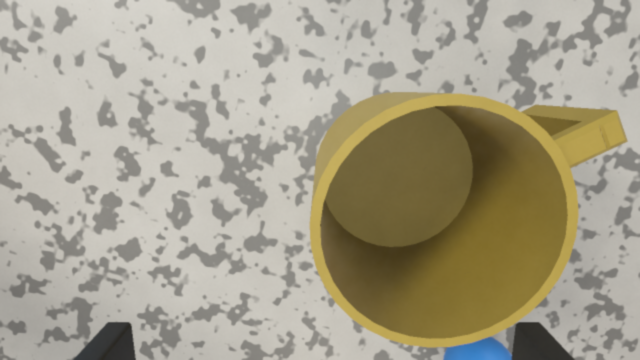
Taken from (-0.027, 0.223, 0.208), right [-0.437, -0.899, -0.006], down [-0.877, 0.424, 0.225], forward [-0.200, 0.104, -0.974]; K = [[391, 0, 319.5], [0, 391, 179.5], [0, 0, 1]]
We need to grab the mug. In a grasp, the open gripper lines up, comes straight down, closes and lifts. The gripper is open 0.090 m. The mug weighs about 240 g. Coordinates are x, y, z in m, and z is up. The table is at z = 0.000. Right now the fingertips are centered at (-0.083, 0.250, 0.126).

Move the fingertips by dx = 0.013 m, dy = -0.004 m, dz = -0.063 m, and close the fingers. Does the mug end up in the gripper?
Yes.

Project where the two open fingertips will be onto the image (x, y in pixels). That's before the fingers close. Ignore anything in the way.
(201, 216) and (432, 216)
